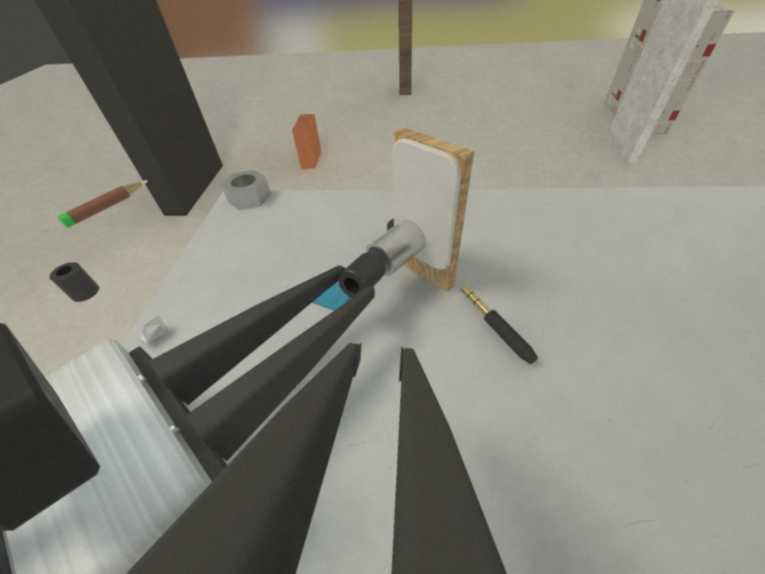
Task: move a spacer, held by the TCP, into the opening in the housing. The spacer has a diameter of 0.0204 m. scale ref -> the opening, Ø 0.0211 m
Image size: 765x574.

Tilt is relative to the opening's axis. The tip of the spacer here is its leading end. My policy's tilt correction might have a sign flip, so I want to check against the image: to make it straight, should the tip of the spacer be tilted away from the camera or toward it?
The tip should be tilted toward the camera.
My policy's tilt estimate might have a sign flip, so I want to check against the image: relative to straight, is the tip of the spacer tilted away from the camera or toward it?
The tip is tilted away from the camera.
